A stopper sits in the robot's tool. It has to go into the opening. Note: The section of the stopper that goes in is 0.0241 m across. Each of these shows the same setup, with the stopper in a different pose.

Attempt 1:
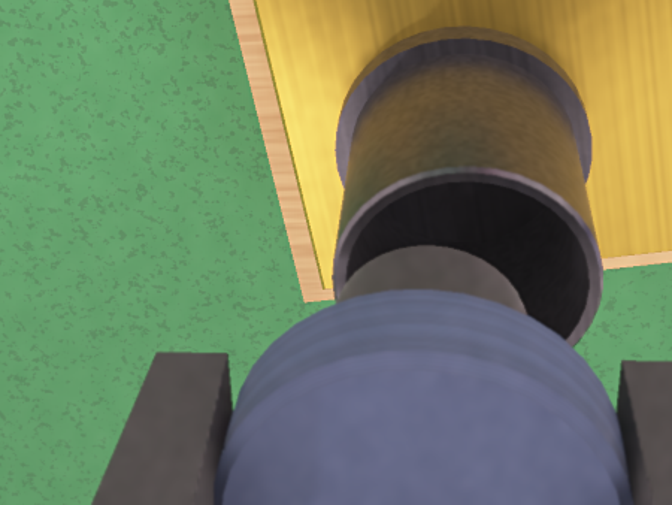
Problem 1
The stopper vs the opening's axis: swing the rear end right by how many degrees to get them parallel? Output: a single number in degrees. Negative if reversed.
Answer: 1
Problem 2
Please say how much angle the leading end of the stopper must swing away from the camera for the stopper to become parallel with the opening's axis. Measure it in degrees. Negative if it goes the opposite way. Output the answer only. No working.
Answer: -2
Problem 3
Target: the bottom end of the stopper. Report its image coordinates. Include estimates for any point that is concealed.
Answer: (429, 328)
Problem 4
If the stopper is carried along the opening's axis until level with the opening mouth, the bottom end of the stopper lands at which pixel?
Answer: (430, 312)

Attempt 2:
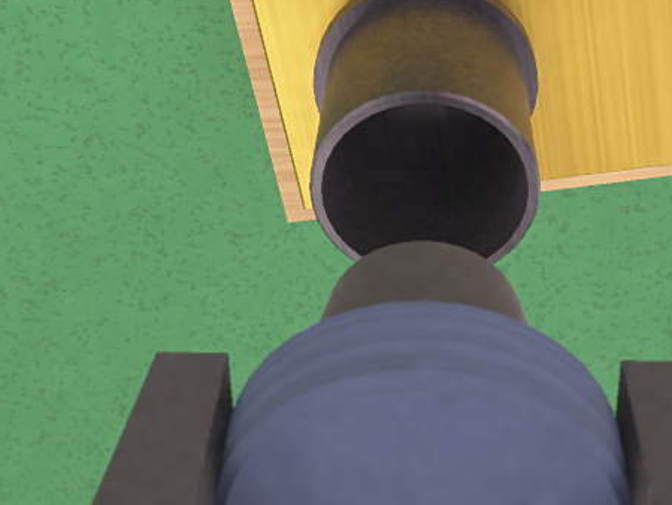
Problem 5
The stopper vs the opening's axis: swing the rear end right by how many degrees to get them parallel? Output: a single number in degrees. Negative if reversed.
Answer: 0
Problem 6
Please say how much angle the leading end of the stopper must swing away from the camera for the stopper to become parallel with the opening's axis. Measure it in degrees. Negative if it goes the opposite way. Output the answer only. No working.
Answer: 0
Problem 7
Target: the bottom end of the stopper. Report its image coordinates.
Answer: (423, 319)
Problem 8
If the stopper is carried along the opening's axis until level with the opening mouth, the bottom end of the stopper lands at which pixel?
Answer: (424, 192)

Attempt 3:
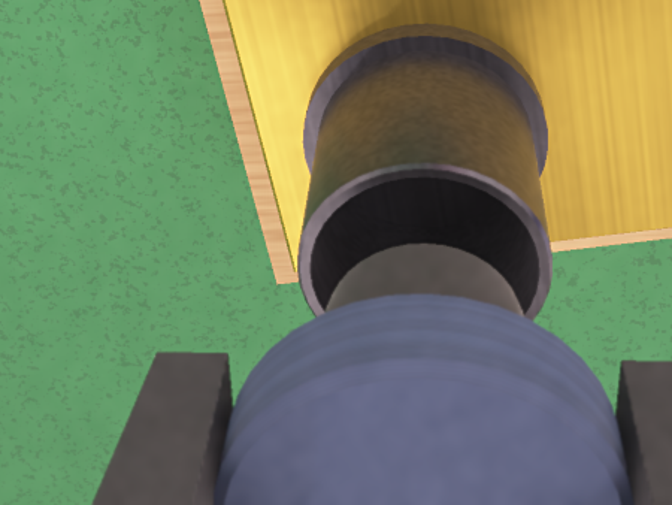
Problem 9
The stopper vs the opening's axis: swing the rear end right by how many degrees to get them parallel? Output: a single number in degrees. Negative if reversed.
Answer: 0
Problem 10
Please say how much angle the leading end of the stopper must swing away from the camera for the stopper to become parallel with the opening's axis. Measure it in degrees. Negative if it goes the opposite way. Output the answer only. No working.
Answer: -3
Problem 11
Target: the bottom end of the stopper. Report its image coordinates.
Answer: (424, 325)
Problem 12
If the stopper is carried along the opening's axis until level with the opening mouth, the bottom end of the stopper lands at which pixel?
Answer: (424, 273)

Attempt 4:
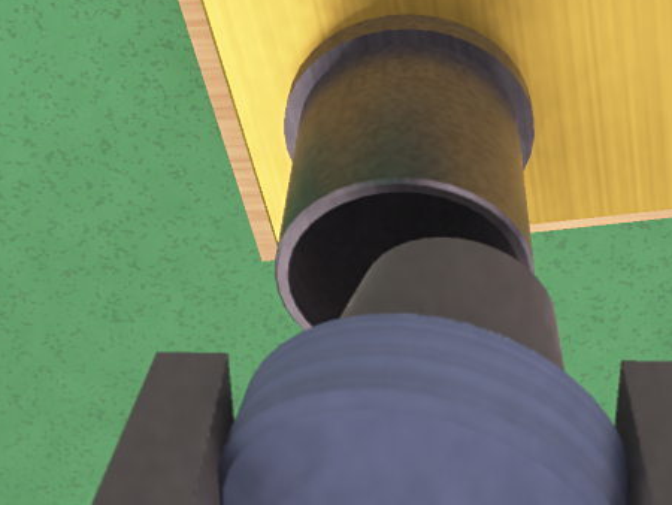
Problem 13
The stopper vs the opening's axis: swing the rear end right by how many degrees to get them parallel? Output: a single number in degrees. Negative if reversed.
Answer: 9
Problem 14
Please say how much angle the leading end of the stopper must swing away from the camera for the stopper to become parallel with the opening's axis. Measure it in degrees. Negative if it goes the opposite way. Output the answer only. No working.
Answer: 0
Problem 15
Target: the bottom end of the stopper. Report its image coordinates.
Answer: (456, 312)
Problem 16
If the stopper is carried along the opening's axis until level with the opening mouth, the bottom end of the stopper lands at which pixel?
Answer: (455, 268)

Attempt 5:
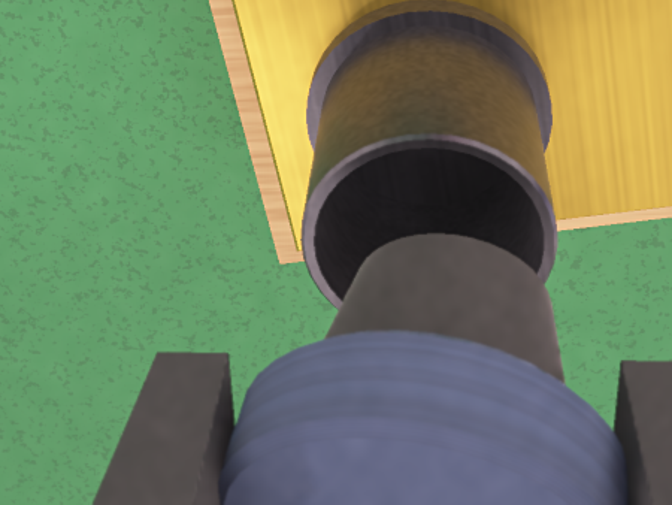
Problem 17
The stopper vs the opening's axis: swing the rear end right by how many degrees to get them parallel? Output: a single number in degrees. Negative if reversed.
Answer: 8
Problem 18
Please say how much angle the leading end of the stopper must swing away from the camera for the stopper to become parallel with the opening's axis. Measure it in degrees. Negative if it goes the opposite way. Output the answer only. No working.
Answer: 11
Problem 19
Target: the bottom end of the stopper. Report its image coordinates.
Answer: (452, 301)
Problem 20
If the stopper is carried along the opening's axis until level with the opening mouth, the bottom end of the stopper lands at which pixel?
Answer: (450, 243)

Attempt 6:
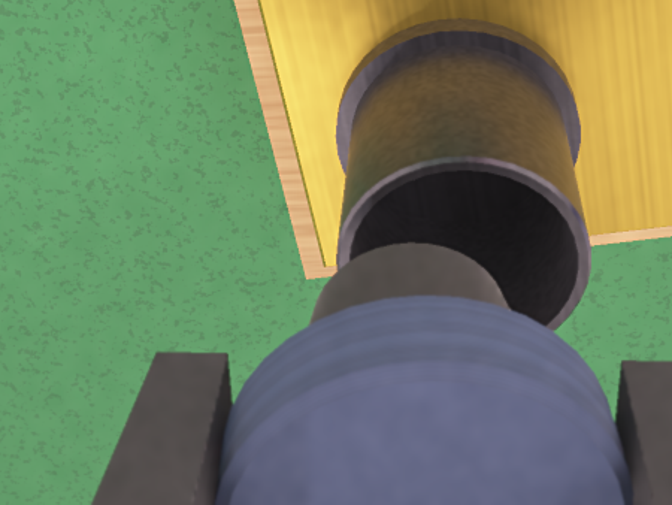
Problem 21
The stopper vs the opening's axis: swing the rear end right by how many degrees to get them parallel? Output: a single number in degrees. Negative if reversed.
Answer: -4
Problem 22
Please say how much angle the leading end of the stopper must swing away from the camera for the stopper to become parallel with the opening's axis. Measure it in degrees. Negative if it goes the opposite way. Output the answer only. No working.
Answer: -2
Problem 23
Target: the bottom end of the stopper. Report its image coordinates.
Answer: (409, 323)
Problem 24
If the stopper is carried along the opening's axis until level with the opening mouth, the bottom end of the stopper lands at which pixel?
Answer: (411, 267)

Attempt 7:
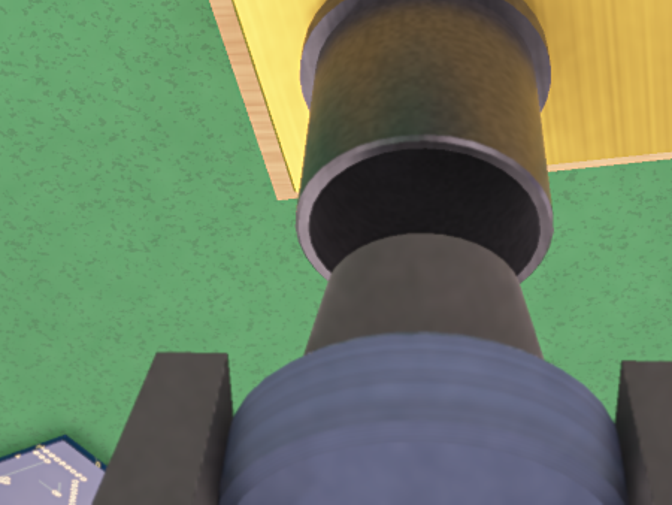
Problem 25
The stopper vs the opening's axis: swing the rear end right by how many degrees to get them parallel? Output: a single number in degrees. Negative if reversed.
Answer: 0
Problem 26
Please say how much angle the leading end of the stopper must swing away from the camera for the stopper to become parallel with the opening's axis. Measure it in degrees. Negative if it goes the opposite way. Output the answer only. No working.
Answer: 0
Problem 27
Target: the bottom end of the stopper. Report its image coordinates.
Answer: (423, 300)
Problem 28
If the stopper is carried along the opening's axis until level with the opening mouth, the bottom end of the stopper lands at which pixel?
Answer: (423, 231)

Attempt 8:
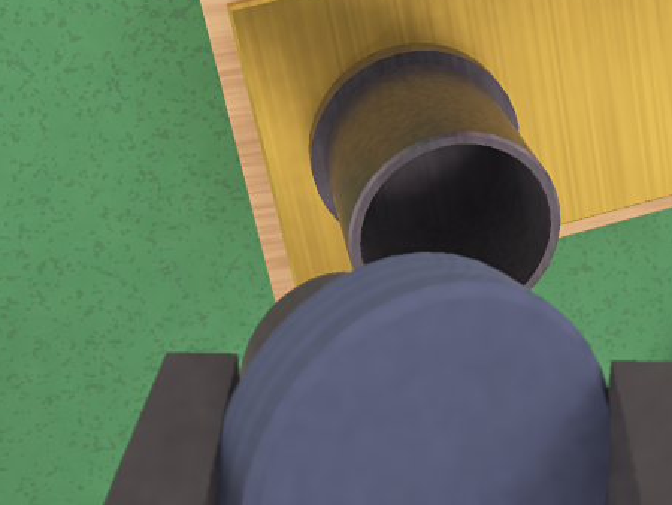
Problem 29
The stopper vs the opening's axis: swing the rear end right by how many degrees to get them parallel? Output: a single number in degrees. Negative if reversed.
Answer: -17
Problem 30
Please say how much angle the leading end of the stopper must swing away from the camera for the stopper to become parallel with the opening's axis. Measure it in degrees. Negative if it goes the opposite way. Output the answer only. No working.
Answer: -6
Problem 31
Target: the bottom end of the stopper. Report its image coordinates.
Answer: (333, 368)
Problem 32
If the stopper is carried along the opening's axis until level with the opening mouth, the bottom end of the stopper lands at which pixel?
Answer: (307, 242)
